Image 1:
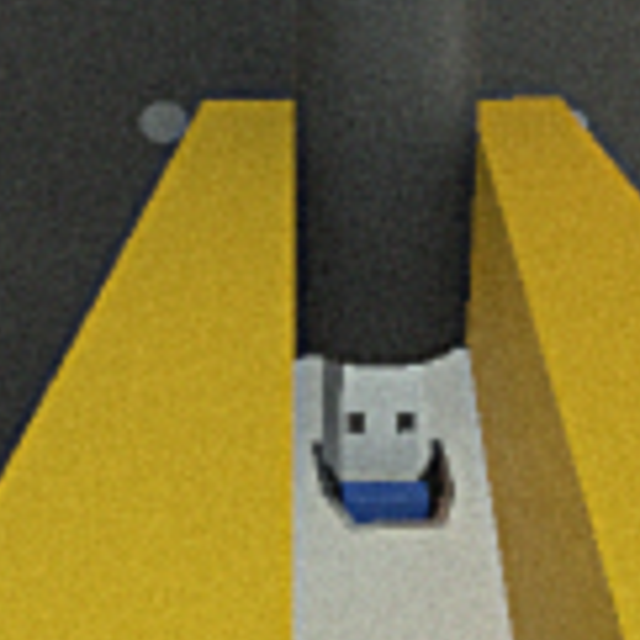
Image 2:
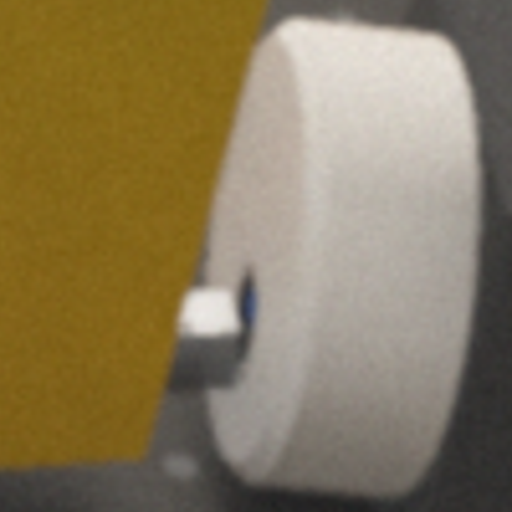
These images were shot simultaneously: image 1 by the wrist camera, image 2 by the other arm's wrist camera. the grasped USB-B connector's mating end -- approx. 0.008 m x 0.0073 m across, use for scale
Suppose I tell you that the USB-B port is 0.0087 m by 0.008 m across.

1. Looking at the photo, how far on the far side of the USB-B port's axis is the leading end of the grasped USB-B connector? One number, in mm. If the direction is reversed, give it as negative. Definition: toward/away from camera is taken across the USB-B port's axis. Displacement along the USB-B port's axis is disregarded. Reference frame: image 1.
2.1
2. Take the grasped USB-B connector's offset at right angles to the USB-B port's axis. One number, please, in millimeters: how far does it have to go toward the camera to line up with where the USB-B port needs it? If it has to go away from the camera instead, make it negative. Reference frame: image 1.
+2.1 mm
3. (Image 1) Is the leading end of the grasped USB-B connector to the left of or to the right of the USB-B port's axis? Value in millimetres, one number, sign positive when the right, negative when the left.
-1.2
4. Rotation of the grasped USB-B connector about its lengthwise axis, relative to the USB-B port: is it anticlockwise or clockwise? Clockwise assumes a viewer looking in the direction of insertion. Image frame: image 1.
clockwise
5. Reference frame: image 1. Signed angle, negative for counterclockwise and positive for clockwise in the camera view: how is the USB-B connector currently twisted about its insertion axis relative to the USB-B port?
7°
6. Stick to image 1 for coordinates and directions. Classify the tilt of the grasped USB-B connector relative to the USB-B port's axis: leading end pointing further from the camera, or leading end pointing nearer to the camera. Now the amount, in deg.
nearer, 6°
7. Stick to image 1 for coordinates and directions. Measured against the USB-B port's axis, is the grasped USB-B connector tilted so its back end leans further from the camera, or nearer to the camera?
further
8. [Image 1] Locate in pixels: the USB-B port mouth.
(386, 484)
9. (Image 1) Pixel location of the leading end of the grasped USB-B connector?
(376, 454)
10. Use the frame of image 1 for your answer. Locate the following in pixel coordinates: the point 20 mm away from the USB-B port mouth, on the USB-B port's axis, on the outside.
(428, 280)
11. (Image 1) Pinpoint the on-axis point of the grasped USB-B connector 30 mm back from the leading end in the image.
(386, 100)
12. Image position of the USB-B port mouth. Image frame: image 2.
(245, 315)
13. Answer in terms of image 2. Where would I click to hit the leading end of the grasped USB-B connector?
(232, 335)
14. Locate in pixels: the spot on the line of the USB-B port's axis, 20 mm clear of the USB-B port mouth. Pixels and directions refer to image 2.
(55, 295)
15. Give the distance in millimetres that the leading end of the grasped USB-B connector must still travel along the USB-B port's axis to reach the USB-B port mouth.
1.0 mm
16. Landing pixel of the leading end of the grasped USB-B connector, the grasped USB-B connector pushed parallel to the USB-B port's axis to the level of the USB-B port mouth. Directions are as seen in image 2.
(242, 336)
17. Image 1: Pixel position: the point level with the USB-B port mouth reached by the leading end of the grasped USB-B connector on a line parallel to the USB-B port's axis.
(375, 463)
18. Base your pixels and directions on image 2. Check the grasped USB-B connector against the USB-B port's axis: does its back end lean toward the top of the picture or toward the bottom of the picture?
down
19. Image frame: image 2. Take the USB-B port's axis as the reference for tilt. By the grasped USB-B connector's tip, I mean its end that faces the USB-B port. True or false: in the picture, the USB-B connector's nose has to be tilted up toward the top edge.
False
